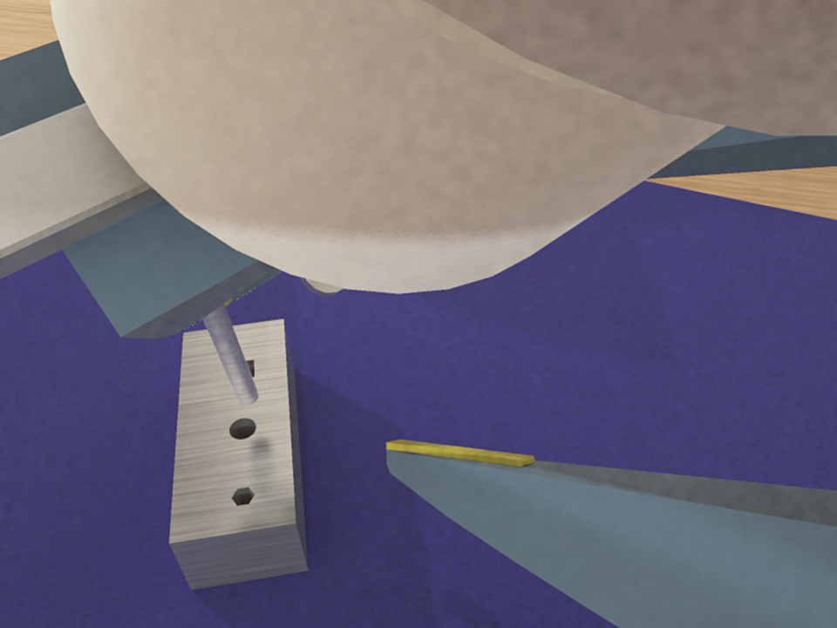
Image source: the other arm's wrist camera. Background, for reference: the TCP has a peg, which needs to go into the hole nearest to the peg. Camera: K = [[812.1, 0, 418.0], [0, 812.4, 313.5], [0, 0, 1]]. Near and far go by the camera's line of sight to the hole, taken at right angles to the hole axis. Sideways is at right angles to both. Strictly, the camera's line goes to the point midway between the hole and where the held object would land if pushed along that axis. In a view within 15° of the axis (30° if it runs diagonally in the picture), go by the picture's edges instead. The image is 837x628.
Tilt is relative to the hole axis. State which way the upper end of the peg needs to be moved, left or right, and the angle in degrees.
Right, 4 degrees

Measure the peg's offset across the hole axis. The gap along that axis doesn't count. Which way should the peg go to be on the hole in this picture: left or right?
left

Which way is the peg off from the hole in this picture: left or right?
right

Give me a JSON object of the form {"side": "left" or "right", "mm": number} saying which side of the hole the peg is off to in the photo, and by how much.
{"side": "right", "mm": 3.3}

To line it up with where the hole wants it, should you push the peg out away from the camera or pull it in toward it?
Pull in
